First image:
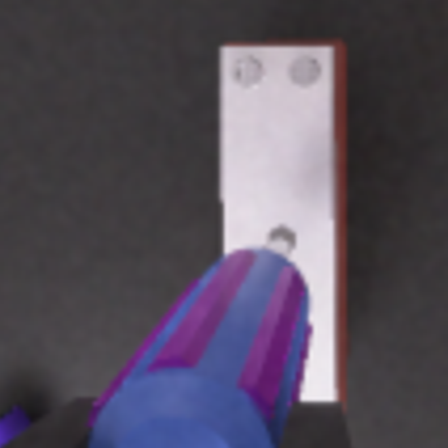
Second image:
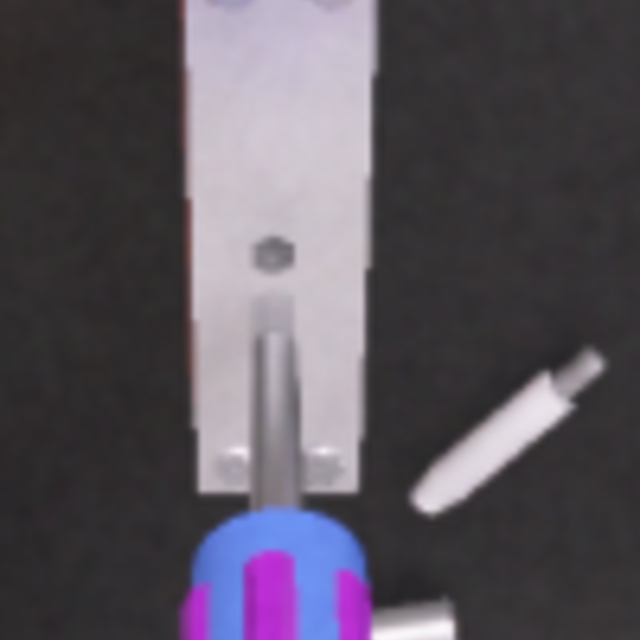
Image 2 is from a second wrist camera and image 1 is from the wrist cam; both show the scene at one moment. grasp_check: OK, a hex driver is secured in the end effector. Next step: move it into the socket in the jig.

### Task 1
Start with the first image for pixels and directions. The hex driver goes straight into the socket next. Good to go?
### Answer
Yes. It's lined up and straight, so guide it straight in.
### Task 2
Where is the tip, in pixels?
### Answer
(278, 250)
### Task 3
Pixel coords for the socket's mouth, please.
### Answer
(282, 239)
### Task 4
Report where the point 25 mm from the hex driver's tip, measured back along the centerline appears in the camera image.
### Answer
(267, 274)
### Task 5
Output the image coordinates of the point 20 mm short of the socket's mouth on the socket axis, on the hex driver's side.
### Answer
(274, 256)
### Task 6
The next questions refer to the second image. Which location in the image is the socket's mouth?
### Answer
(273, 255)
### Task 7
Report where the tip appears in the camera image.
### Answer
(273, 304)
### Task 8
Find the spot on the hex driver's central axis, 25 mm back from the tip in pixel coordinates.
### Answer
(276, 428)
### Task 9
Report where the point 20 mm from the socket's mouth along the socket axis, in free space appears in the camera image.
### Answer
(275, 343)
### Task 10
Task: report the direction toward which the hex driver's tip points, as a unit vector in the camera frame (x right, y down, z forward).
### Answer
[-0.01, -0.45, 0.89]
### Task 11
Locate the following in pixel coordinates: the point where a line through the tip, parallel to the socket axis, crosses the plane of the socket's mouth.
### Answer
(272, 253)
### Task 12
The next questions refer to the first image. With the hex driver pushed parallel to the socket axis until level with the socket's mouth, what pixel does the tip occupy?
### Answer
(282, 241)
